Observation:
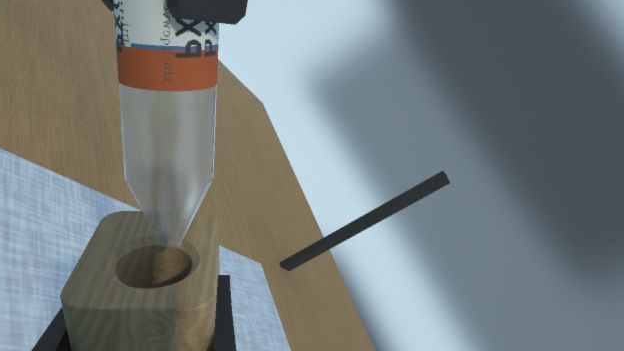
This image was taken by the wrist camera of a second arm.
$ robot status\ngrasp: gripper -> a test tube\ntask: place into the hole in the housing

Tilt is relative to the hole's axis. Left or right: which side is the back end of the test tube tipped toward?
Right

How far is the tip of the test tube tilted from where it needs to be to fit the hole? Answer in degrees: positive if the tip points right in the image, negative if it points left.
-2.7°

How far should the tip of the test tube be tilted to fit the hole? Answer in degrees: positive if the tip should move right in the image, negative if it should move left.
+2.7°

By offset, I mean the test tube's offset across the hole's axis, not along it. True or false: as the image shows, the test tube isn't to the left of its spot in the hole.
True

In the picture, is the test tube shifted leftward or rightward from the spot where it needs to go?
It's shifted rightward.

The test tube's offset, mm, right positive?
4.1 mm

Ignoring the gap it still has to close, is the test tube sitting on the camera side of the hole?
Yes
